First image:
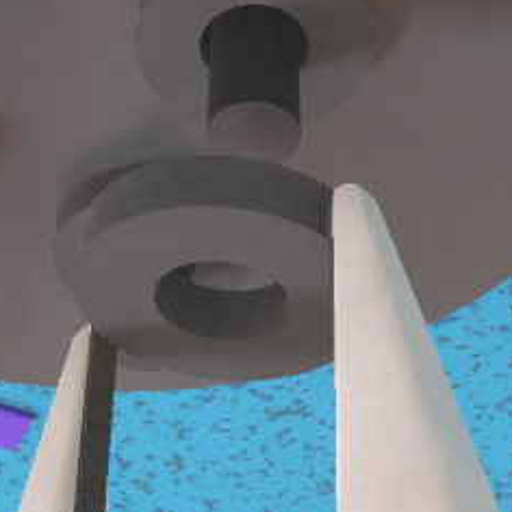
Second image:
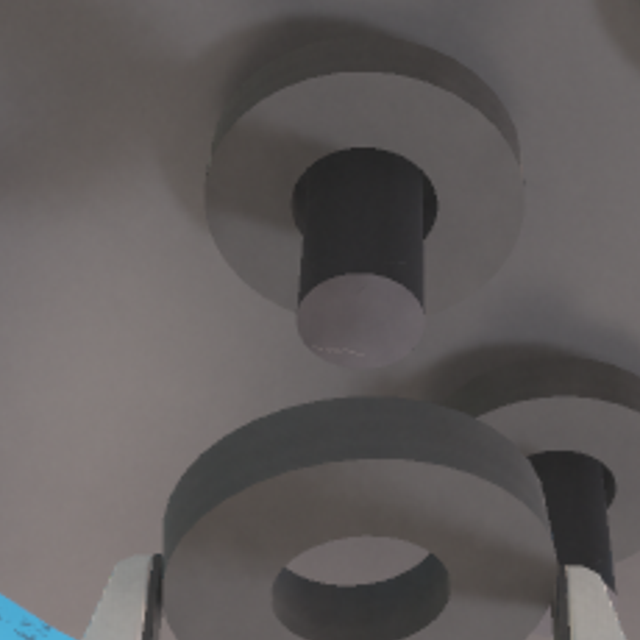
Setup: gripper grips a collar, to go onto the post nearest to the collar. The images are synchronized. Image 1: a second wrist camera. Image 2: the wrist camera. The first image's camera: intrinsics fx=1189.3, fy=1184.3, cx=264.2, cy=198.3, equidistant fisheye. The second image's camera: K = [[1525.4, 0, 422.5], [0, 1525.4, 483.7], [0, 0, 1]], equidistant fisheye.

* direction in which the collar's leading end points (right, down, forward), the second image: [-0.10, -0.74, 0.66]
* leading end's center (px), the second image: (354, 530)
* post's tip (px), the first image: (253, 136)
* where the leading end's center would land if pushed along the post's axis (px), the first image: (231, 118)
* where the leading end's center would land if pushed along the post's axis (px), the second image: (360, 355)
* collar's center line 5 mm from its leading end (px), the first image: (224, 282)
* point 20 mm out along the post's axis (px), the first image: (252, 238)
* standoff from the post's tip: 26 mm
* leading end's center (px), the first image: (228, 251)
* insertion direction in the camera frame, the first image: [0.00, -0.73, 0.69]
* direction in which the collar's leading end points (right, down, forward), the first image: [0.07, -0.77, 0.64]
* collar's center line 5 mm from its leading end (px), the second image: (358, 569)
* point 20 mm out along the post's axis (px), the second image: (356, 456)
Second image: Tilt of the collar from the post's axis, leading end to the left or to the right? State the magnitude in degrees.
left, 5°
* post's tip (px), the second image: (360, 322)
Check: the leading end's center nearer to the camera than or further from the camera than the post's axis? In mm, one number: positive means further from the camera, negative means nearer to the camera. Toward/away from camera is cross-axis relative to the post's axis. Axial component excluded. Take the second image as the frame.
+5
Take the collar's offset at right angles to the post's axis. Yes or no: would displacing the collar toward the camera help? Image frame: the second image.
Yes
